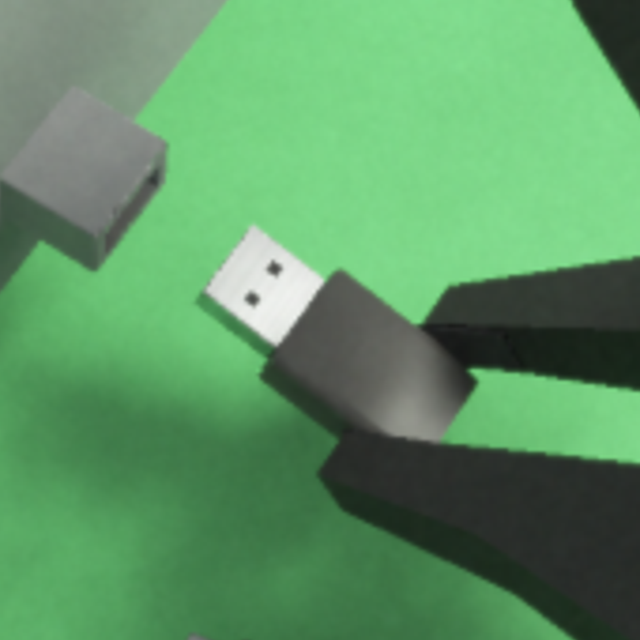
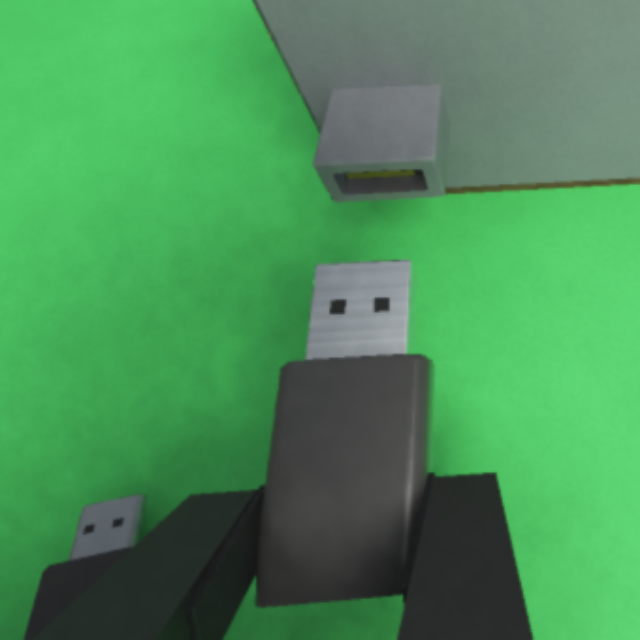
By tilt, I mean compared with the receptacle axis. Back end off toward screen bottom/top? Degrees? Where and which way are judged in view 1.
Toward screen bottom, 6°
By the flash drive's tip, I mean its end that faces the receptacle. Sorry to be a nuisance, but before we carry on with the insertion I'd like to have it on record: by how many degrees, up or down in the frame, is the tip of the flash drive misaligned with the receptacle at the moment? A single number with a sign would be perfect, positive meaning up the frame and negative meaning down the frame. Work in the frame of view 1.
+6°
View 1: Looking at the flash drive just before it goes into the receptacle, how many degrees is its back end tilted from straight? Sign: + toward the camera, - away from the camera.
-12°
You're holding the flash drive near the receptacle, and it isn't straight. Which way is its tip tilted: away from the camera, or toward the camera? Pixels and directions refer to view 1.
toward
